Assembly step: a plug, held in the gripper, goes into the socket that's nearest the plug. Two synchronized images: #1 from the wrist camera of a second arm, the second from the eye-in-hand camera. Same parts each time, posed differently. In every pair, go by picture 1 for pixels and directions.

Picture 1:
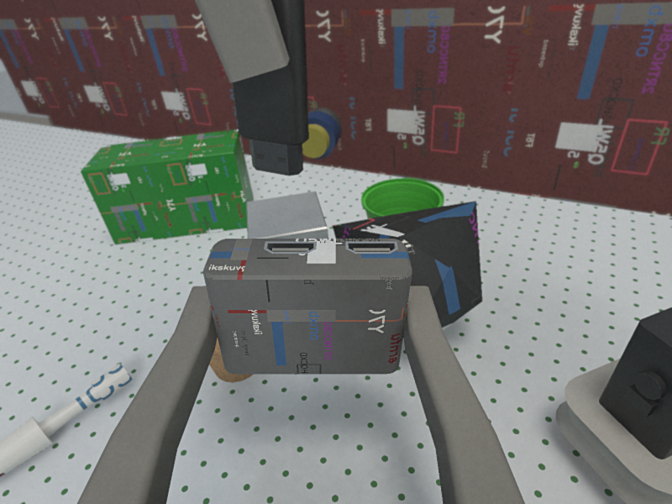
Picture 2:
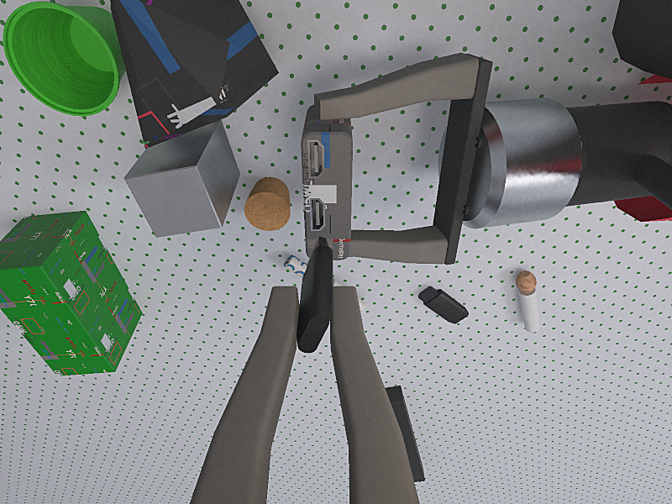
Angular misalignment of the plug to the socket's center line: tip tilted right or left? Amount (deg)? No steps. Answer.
0°
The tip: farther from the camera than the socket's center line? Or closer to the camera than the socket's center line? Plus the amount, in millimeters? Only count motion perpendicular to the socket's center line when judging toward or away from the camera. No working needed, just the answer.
Closer, 0.9 mm
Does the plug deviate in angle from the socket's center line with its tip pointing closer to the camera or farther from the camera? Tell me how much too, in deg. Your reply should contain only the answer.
0°
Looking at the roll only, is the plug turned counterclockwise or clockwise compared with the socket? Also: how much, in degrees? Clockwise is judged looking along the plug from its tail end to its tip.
Clockwise, 22°
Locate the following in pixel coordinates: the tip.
[276, 170]
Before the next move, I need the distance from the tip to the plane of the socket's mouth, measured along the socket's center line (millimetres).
25.9 mm

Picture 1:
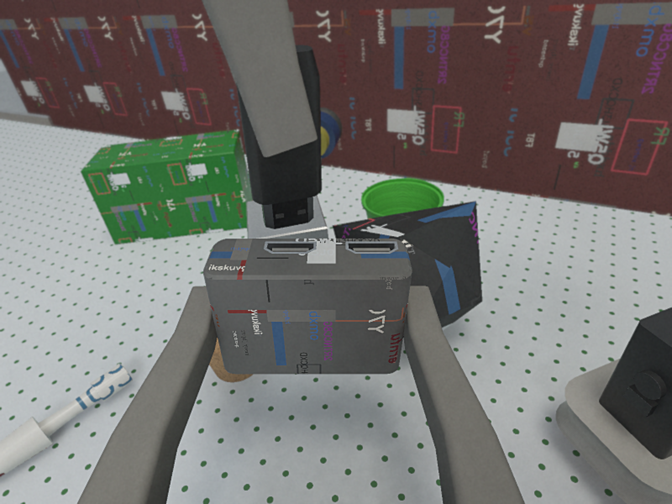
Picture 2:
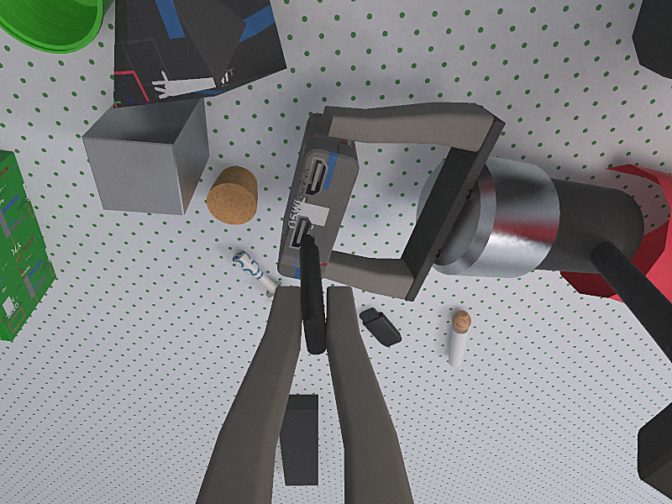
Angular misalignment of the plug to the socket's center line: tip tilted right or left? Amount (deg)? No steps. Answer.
0°
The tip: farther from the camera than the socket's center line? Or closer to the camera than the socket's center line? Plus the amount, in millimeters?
Closer, 3.6 mm
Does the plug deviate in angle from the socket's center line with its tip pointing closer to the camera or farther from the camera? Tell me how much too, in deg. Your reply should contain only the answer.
Farther, 3°
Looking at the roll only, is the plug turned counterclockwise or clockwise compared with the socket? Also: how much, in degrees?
Counterclockwise, 19°
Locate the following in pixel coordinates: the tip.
[289, 222]
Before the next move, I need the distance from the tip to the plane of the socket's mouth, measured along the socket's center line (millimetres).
11.1 mm

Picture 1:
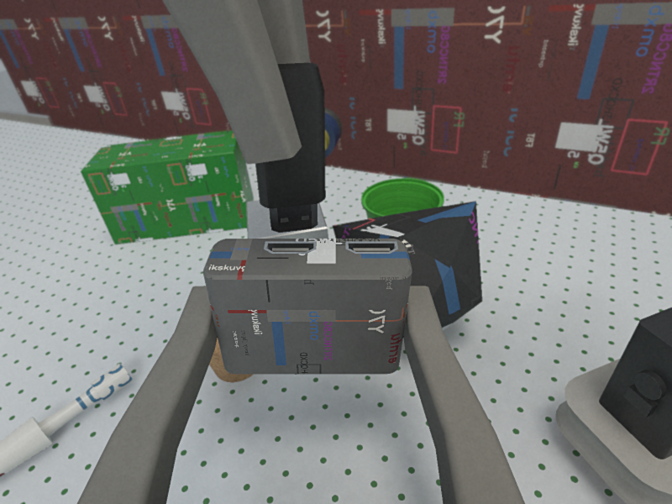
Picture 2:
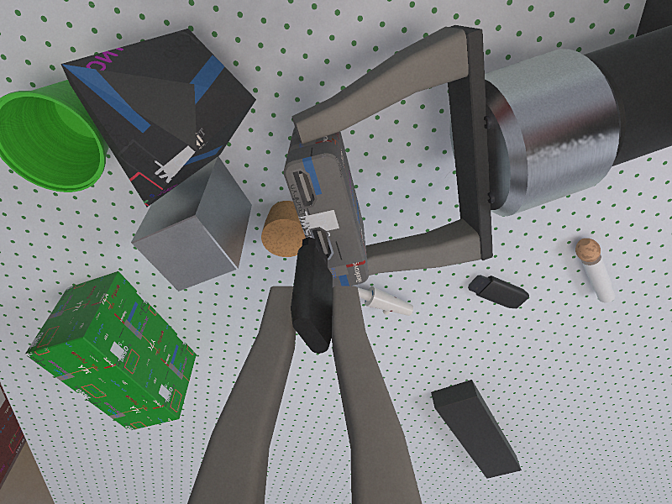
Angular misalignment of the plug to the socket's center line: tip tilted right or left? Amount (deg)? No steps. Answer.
0°
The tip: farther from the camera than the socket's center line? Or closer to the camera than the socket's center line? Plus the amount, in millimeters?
Farther, 1.6 mm
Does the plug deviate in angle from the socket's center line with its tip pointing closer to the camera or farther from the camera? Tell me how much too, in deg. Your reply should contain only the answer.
0°
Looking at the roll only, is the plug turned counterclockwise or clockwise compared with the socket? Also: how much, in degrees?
Counterclockwise, 12°
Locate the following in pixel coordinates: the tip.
[294, 227]
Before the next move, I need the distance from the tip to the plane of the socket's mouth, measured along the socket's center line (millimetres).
6.0 mm

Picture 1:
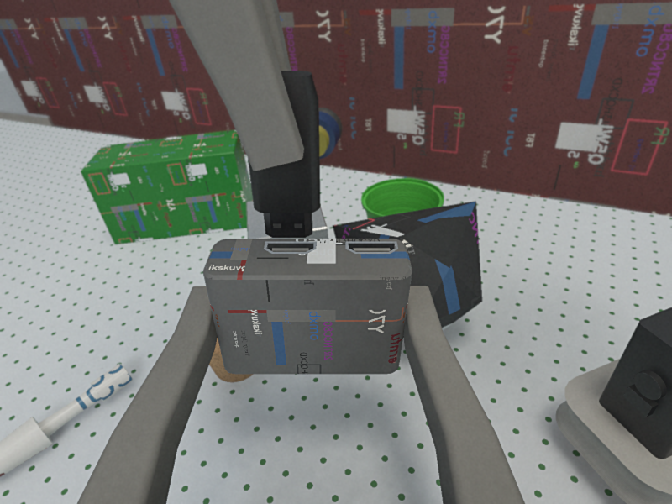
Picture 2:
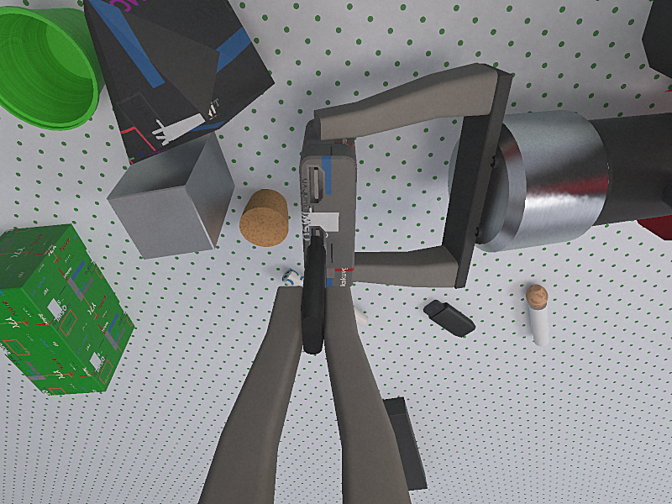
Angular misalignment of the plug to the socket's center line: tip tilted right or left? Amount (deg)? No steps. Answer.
0°
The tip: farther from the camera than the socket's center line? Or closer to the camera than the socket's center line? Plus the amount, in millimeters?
0.0 mm
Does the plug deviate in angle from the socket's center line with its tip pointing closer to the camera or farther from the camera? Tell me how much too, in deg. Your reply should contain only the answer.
0°
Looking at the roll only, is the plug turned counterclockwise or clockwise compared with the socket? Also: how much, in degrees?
0°
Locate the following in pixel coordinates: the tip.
[289, 234]
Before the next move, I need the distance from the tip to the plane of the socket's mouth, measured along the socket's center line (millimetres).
4.8 mm
